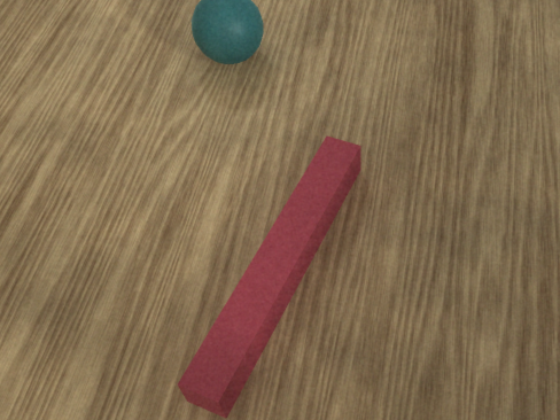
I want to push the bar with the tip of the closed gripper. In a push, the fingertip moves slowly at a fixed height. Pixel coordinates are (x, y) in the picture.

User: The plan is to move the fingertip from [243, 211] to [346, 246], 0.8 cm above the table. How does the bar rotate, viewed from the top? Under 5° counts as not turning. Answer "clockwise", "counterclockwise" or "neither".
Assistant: clockwise
